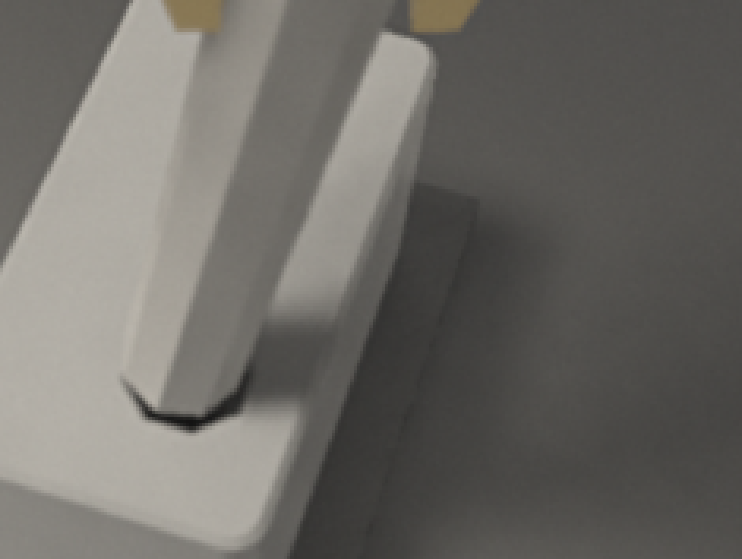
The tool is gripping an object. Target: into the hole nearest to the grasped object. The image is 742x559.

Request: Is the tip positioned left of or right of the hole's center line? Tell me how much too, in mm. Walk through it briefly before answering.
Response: Tip at [180, 362], hole at [189, 375]
Gap along the axis ≈ 1.5 mm
Pushed straight in, it lands at [180, 369]
Its miss has a component of 8.9 px left
Scale that way ≈ 7.75 px/mm
Offset = 8.9 / 7.75 = 1.1 mm
=> Left, 1.1 mm

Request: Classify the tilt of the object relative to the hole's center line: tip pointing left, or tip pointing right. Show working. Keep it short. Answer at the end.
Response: Tip at [180, 362]
50 mm back along its center line: [264, 107]
If it were straight, that would be at [178, 88]
The difference has a component of 85.7 px right
At about 10.19 px/mm, that's 85.7 / 10.19 = 8.4 mm
Its rear end leans asin(8.4 / 50) = 10° that way, so its tip points left
=> Left

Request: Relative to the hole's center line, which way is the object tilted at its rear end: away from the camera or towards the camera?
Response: Towards
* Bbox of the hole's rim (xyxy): [128, 324, 249, 428]
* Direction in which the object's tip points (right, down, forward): [-0.15, 0.38, 0.91]
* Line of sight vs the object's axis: 32°
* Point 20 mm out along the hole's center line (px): [189, 284]
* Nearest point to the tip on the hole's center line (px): [189, 369]
